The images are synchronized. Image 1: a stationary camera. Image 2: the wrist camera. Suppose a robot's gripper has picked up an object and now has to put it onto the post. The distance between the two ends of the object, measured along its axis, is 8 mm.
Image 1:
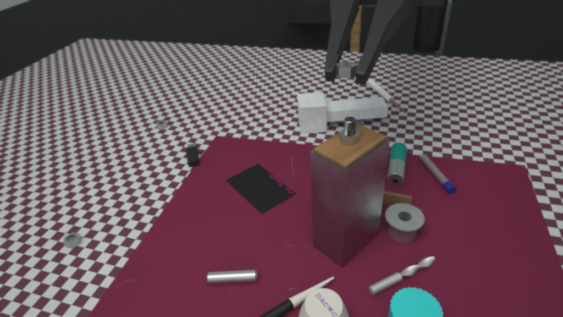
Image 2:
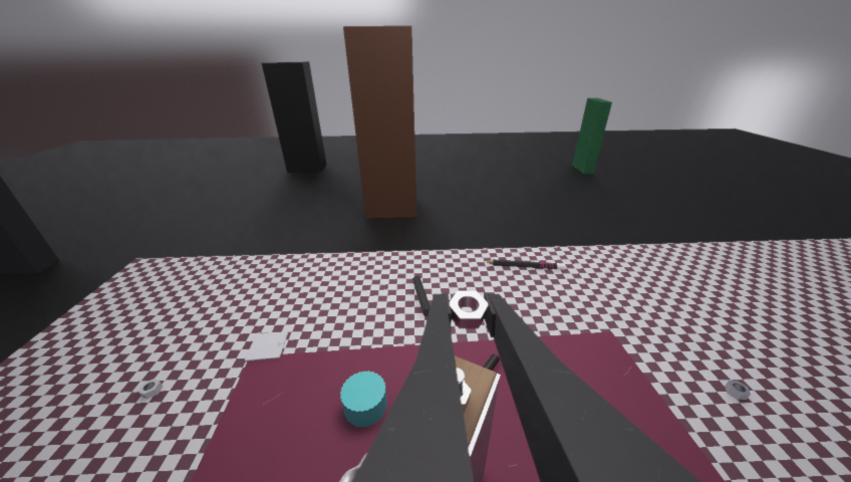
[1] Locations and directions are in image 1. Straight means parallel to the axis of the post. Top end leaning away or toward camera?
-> away
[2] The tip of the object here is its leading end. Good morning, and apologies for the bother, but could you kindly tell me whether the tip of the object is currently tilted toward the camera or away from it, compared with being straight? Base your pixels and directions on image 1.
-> Toward
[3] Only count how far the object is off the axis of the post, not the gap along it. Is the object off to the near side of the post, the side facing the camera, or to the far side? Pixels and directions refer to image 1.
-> near
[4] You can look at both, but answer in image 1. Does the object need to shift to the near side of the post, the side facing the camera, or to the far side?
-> far
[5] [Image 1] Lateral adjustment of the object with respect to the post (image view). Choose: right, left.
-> Right
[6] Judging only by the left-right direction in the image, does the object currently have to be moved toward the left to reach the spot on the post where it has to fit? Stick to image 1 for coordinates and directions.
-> No
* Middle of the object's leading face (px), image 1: (346, 75)
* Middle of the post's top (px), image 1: (350, 119)
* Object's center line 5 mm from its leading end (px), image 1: (346, 68)
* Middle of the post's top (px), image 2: (455, 374)
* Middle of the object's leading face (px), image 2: (467, 315)
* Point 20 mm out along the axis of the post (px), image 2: (457, 349)
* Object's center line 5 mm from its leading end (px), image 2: (467, 308)
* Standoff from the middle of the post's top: 42 mm
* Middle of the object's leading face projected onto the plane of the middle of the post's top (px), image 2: (462, 371)
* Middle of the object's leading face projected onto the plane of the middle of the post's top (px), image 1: (344, 119)
